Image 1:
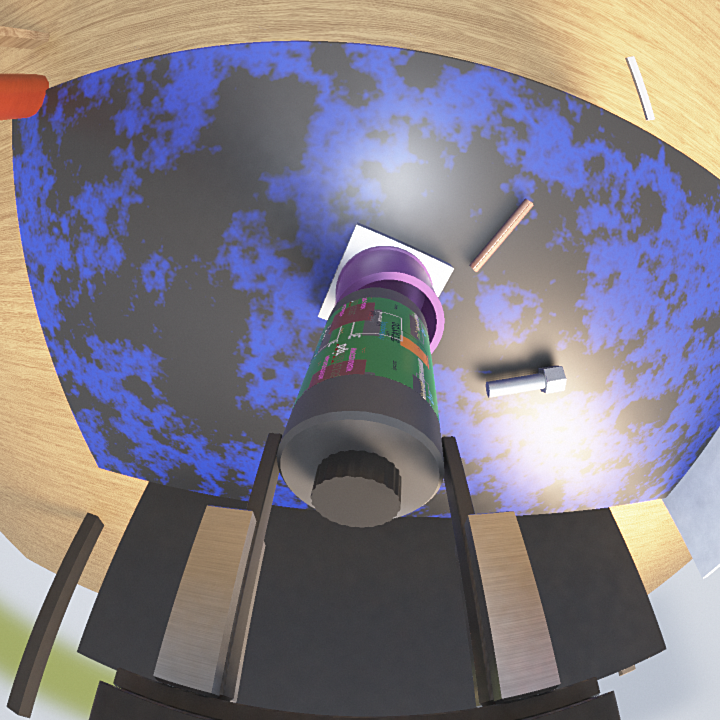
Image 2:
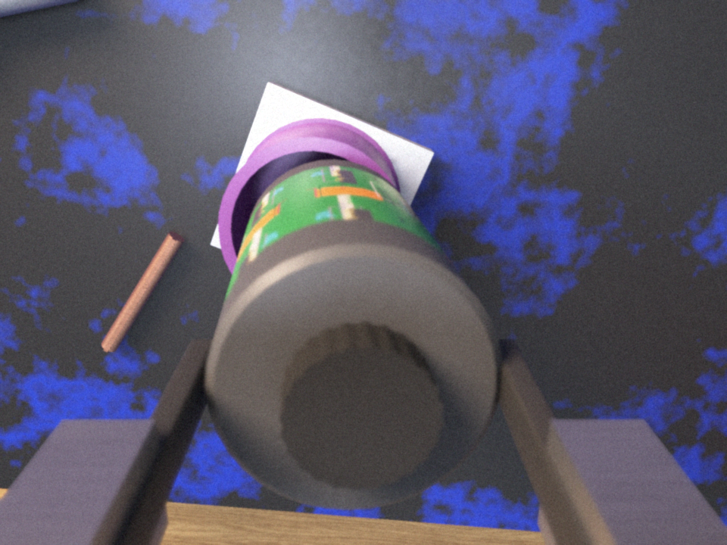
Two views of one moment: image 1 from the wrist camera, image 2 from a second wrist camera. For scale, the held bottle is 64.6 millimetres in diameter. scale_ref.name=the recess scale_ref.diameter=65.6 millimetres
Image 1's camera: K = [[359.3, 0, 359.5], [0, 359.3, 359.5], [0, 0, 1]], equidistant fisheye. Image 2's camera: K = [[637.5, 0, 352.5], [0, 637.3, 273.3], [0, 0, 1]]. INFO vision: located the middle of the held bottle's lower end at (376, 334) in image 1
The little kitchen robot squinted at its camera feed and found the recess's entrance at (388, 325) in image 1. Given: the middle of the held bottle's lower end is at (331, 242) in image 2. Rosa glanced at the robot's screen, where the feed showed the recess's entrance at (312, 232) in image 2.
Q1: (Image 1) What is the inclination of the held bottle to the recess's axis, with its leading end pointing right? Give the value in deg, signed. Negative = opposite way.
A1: +5

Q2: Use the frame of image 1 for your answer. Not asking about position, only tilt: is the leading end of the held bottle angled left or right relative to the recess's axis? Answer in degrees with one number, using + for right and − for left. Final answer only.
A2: +5

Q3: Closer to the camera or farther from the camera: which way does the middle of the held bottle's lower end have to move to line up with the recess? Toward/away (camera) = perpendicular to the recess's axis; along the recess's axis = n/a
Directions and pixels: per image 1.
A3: Farther

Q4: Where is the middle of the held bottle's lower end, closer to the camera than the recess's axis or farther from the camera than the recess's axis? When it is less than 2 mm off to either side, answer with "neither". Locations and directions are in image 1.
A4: neither

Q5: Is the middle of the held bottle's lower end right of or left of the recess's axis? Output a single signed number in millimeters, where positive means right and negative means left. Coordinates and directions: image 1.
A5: -8.2

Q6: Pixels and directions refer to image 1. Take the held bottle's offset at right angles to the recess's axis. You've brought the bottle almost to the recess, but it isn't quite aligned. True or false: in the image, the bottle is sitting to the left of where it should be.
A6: True
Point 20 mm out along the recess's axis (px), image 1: (390, 340)
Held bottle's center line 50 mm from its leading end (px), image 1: (371, 379)
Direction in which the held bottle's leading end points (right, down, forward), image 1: [0.10, -0.53, 0.84]
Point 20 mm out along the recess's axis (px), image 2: (308, 246)
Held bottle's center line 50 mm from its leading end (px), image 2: (339, 287)
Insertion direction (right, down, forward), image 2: [0.00, -0.32, 0.95]
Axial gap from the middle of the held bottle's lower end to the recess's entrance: 13.3 mm
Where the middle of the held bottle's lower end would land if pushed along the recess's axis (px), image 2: (332, 233)
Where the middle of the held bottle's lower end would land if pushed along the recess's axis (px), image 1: (376, 324)

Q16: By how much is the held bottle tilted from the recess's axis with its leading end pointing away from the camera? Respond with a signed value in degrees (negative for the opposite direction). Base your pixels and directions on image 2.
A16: +1

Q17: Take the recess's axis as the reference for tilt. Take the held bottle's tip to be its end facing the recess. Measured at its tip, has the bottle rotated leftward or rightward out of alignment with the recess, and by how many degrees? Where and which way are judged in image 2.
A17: Leftward, 4°

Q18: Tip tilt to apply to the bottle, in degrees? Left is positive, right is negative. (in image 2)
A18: -4°
